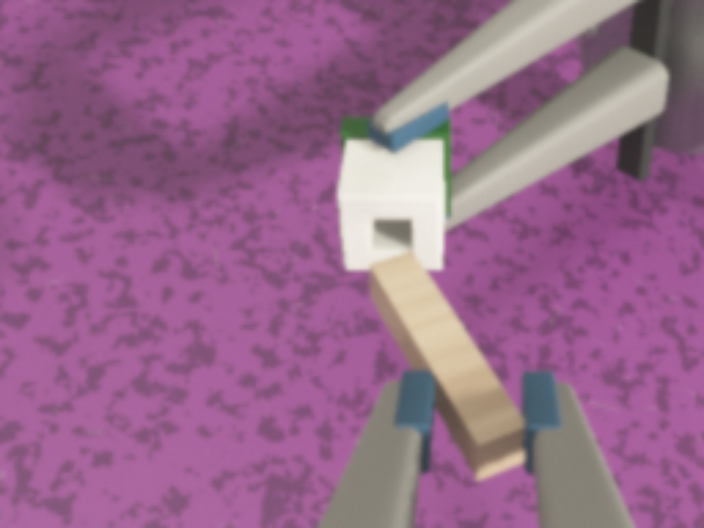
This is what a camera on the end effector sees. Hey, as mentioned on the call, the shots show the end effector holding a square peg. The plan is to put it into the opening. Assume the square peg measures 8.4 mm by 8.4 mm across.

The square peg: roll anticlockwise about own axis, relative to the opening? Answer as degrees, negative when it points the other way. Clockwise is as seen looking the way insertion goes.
-1
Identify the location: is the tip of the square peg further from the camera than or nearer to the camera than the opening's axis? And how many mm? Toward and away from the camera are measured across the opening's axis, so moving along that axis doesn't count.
nearer, 14.9 mm
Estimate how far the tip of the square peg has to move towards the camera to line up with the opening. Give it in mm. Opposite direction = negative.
-14.9
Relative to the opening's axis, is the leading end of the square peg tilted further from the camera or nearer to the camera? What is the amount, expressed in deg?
further, 5°
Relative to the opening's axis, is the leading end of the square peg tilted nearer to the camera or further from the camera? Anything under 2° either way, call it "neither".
further
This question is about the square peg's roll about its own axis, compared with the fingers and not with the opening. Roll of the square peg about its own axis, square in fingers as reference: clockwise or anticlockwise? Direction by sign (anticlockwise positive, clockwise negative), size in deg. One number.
-1
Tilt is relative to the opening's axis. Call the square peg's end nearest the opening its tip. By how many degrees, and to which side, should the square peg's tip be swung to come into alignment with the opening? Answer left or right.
26 degrees, right
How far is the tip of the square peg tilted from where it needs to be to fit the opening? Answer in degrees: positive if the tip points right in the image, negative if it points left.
-26°
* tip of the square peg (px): (391, 274)
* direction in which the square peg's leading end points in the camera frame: [-0.45, -0.52, 0.73]
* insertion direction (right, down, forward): [0.00, -0.61, 0.79]
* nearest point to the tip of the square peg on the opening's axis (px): (380, 329)
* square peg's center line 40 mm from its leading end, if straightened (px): (372, 464)
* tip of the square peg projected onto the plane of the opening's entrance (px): (400, 181)
